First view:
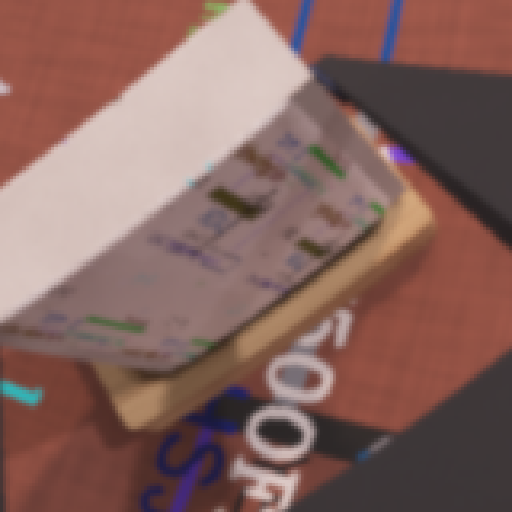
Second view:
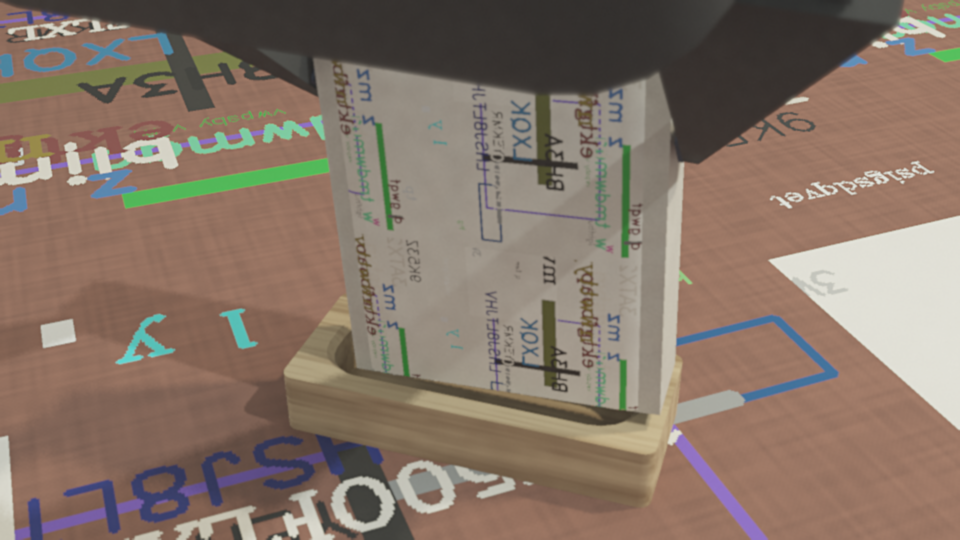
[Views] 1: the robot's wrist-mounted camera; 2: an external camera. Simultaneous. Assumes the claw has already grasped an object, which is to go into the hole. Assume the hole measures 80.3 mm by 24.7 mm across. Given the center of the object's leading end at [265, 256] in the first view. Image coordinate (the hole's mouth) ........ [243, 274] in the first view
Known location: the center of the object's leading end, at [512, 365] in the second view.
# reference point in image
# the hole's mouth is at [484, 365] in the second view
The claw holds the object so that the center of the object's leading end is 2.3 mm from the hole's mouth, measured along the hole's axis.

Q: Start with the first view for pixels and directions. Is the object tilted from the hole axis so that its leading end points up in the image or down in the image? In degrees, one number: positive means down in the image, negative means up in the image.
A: -2
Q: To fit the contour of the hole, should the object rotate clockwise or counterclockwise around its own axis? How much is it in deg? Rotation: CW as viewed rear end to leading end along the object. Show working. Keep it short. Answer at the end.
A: Across its leading end, its midline runs from [148, 342] to [383, 161]
Matched to the hole, that would run from [147, 340] to [384, 162]
So it's rolled about 1° counterclockwise
Answer: Clockwise, 1 degree
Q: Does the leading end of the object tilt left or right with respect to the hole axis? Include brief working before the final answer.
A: Leading end at [265, 256]
50 mm back along its center line: [193, 222]
If it were straight, that would be at [203, 213]
The difference has a component of 10.0 px left
At about 4.48 px/mm, that's 10.0 / 4.48 = 2.2 mm
Its rear end leans asin(2.2 / 50) = 3° that way, so its leading end points right
Answer: Right
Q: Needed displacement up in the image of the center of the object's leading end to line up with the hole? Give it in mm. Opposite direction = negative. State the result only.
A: -3.1
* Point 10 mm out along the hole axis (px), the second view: [484, 334]
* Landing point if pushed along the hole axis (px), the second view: [512, 372]
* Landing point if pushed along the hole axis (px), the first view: [267, 258]
